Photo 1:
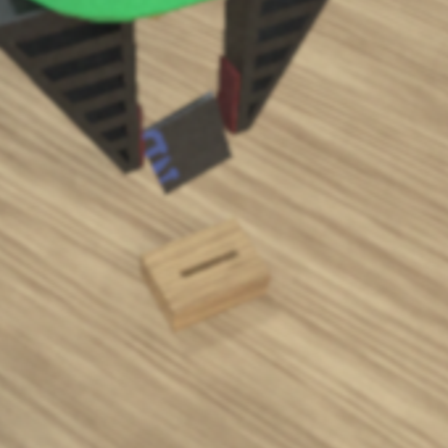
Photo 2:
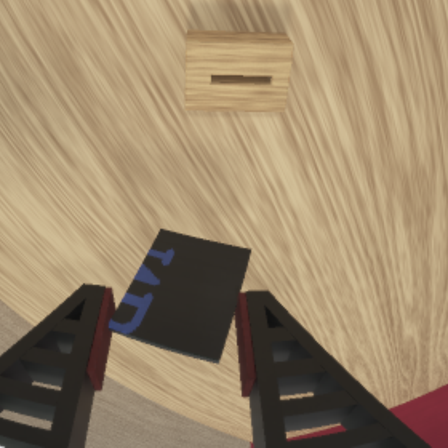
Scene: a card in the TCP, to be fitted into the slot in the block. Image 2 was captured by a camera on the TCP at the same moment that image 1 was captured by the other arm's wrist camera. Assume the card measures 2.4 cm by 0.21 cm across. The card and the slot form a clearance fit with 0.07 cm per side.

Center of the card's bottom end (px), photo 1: (197, 174)
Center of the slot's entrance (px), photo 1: (209, 263)
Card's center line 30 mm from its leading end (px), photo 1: (176, 118)
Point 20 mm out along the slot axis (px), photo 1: (213, 234)
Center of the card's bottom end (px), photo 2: (205, 241)
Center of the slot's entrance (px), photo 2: (241, 80)
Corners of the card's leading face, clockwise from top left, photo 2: (161, 227), (251, 248), (250, 253), (161, 233)
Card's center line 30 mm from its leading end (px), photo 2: (164, 339)
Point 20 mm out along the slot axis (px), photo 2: (247, 102)
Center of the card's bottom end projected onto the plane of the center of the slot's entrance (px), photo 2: (201, 103)
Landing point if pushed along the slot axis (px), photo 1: (186, 300)
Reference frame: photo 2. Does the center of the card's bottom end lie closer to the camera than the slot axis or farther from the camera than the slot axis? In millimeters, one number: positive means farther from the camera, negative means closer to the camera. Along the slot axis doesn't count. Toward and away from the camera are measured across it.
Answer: 8
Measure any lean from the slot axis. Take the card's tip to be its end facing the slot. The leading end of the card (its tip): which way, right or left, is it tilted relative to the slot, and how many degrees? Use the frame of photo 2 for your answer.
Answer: Right, 17°
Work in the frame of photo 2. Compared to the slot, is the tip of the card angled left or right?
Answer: Right.
